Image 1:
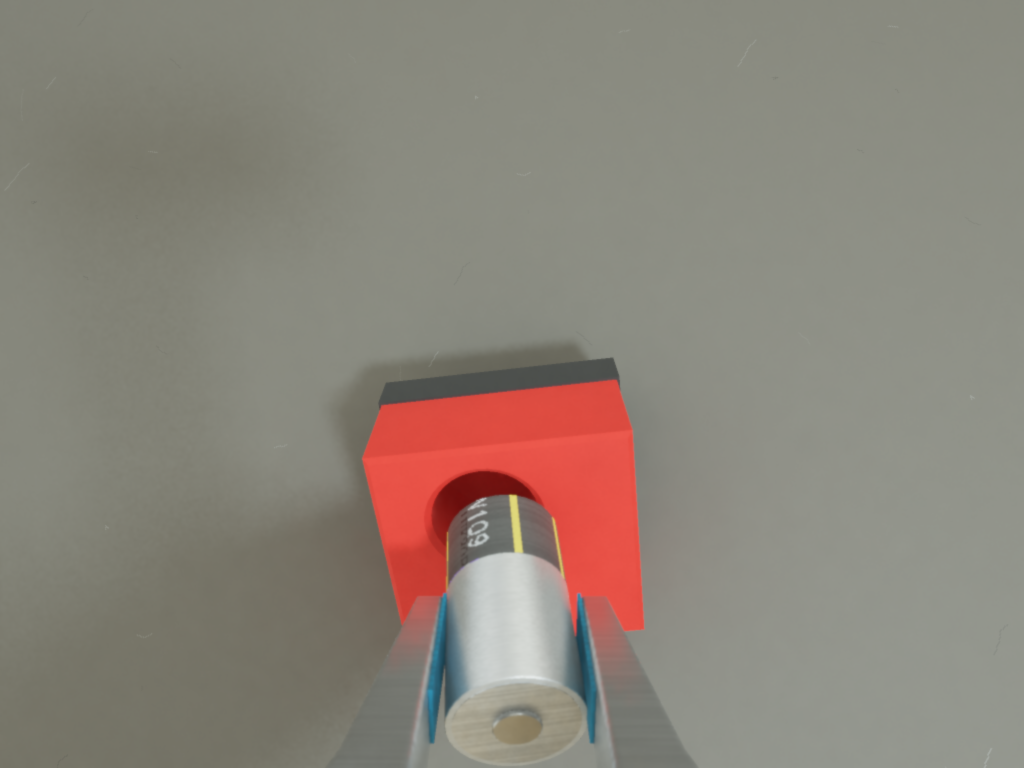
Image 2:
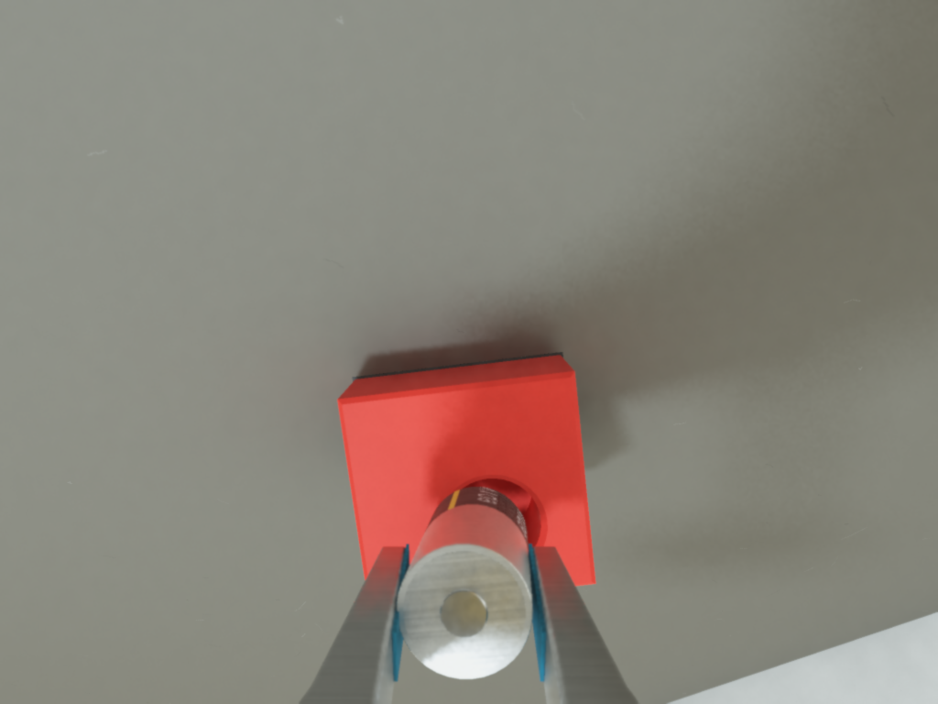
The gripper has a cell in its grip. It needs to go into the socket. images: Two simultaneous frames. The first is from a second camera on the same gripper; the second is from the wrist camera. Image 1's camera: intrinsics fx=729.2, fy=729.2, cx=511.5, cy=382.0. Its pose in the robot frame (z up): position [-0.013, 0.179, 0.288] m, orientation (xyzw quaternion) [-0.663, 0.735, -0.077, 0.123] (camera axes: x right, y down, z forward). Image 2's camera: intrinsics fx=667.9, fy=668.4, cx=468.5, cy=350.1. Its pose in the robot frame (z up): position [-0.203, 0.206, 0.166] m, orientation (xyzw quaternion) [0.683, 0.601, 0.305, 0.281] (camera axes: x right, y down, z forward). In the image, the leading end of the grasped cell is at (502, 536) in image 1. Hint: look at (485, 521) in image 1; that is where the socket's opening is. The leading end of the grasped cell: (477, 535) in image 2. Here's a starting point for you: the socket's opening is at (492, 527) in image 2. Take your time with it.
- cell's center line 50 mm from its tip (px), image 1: (513, 682)
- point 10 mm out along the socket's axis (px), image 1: (484, 541)
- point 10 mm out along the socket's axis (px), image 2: (493, 539)
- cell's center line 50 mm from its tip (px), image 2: (467, 594)
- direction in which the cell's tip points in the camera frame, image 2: [0.07, -0.03, 1.00]
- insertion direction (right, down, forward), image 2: [0.00, -0.14, 0.99]
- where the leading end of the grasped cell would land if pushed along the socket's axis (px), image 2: (477, 526)
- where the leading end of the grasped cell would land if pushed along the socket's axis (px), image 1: (502, 522)
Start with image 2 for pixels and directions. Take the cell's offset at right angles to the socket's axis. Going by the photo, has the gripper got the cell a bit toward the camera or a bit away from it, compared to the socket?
A bit toward the camera, 0.6 mm.
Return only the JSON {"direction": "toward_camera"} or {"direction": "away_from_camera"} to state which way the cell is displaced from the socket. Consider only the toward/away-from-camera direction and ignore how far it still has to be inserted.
{"direction": "toward_camera"}
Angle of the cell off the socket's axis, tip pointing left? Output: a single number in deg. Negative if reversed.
-3
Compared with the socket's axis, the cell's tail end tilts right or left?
left
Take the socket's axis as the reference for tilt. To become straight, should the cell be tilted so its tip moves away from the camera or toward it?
It should be tilted so its tip moves toward the camera.
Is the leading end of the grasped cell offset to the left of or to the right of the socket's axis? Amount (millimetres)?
left, 5.3 mm
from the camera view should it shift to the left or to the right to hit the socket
to the right
